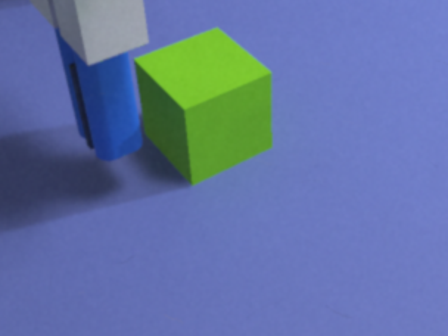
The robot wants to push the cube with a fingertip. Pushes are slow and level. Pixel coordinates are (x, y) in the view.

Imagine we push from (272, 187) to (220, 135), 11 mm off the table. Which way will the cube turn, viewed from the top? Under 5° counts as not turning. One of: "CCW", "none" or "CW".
none
